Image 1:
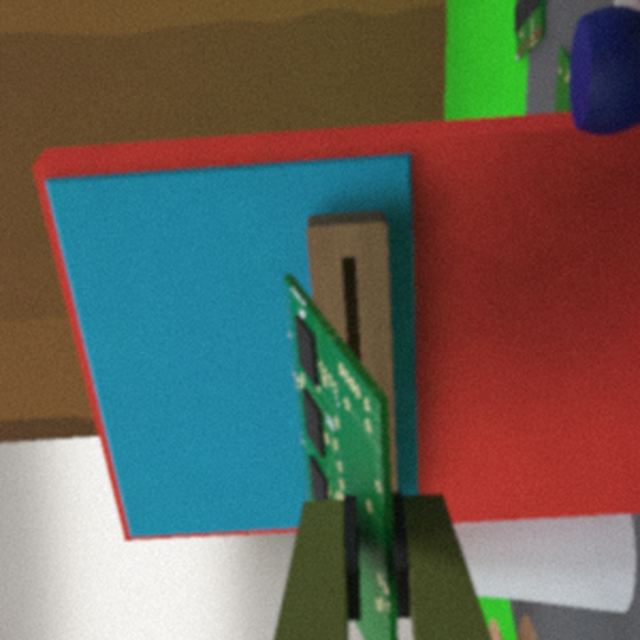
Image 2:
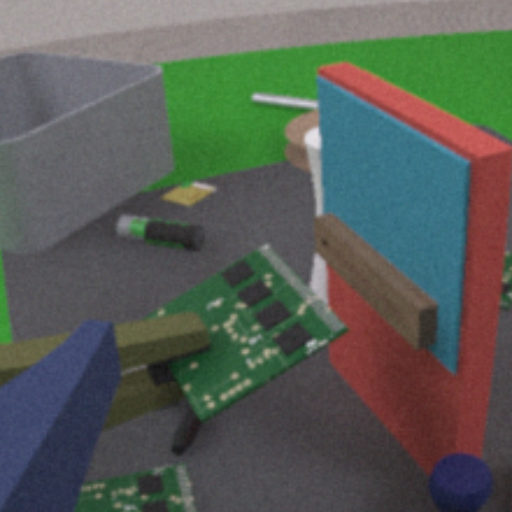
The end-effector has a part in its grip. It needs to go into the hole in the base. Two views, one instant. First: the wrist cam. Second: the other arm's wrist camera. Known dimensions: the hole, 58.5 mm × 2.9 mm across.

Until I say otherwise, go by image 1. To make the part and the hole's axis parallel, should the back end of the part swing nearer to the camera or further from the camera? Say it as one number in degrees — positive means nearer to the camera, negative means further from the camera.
-2

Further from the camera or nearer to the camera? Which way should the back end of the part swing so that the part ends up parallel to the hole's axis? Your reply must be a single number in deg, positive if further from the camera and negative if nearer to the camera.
2

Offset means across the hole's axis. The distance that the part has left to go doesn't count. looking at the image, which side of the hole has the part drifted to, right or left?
left

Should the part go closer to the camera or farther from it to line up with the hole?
Farther

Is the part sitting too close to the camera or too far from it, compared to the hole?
Too close
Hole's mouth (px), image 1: [356, 386]
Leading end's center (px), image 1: [301, 415]
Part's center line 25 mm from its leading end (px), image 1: [341, 481]
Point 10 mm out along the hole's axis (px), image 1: [357, 409]
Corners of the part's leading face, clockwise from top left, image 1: [283, 279], [292, 277], [317, 530], [309, 532]
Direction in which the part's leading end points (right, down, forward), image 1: [-0.30, -0.55, 0.78]
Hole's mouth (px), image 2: [361, 278]
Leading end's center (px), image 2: [304, 283]
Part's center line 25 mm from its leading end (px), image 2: [237, 324]
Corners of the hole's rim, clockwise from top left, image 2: [322, 238], [407, 317], [407, 324], [322, 245]
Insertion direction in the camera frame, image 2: [0.90, -0.26, 0.35]
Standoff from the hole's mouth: 25.1 mm
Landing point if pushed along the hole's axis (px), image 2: [373, 262]
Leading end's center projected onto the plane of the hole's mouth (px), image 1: [304, 356]
